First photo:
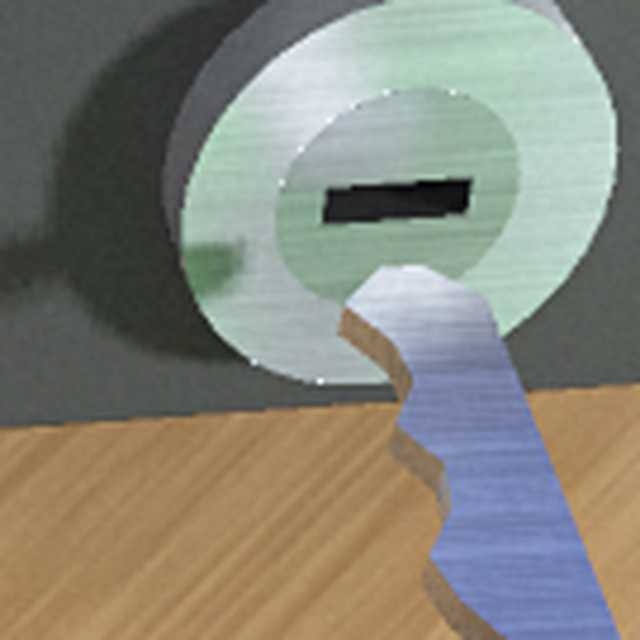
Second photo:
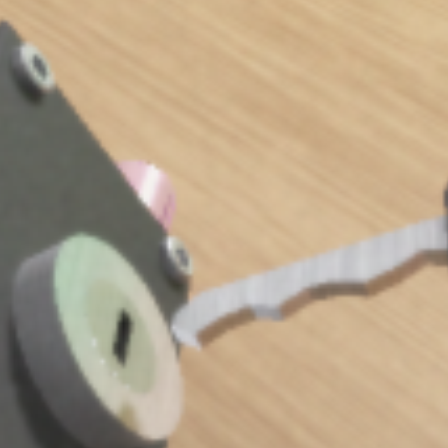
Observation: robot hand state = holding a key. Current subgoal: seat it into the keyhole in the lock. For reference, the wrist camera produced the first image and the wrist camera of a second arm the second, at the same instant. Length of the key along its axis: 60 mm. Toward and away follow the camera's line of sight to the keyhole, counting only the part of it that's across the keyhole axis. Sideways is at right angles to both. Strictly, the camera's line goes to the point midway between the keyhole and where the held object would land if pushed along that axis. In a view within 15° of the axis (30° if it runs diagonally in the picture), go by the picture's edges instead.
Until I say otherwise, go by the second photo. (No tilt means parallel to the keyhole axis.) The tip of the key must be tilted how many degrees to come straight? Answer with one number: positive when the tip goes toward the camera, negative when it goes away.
-5.4°
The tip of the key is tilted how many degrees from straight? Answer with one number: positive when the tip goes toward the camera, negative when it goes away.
+5.4°
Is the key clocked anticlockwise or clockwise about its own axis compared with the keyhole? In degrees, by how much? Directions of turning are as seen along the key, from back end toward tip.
clockwise, 2.1 degrees
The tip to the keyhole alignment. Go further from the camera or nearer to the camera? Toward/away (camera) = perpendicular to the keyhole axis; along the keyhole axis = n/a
further
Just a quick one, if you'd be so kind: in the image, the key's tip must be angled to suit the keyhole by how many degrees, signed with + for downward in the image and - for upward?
+6.8°
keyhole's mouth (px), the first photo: (396, 201)
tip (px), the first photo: (396, 281)
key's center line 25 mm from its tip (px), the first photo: (509, 591)
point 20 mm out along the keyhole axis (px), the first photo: (485, 385)
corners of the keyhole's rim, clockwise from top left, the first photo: (326, 187), (473, 176), (466, 214), (320, 225)
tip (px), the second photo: (176, 328)
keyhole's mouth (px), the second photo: (122, 336)
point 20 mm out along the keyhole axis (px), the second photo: (269, 268)
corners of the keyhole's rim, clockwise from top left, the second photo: (120, 306), (132, 321), (124, 367), (111, 353)
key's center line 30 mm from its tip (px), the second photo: (426, 250)
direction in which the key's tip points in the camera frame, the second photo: [-0.93, 0.25, 0.28]
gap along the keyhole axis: 7.0 mm
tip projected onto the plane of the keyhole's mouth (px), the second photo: (126, 351)
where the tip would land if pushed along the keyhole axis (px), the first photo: (368, 220)
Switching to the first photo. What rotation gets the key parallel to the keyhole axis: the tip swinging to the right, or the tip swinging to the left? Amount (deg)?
left, 3.2 degrees
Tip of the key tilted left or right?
Right
